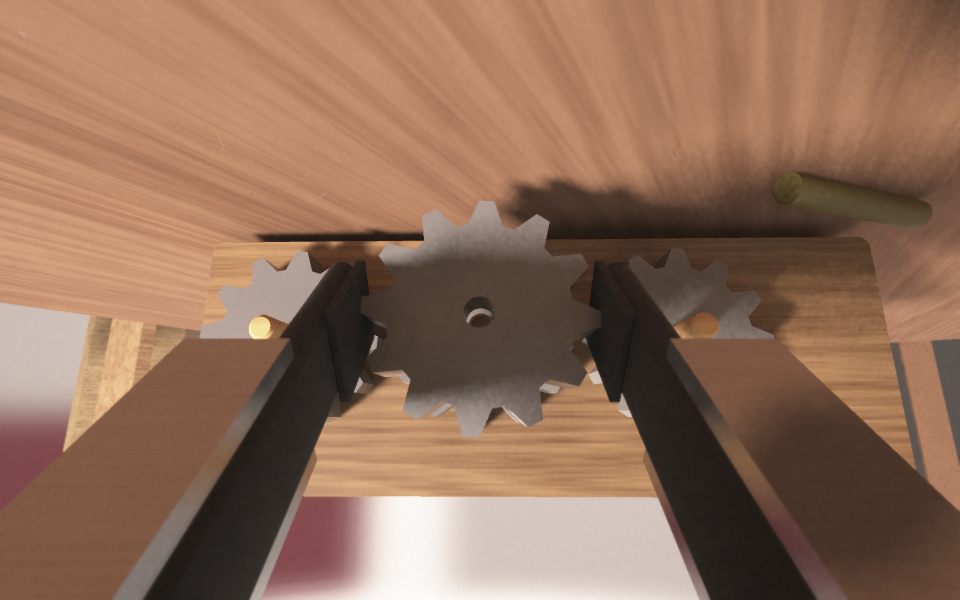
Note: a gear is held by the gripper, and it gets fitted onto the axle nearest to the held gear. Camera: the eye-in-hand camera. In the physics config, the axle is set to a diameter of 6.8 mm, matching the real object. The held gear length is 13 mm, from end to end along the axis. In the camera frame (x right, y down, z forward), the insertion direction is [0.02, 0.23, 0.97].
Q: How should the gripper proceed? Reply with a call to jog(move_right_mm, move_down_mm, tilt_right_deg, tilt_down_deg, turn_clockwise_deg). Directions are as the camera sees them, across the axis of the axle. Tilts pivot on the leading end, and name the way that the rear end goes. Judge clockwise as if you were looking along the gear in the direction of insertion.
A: jog(0.0, 0.0, 0, 0, 0)
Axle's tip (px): (481, 325)
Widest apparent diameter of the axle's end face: 20 px
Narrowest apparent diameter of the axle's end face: 20 px
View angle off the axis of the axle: 10 deg
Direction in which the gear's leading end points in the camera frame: [0.02, 0.23, 0.97]
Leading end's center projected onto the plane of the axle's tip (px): (481, 325)
